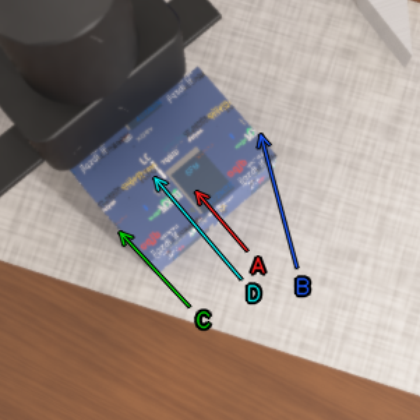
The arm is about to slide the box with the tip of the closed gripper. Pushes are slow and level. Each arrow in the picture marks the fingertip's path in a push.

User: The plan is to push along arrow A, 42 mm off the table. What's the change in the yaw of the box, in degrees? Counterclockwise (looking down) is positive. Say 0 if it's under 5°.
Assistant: 0
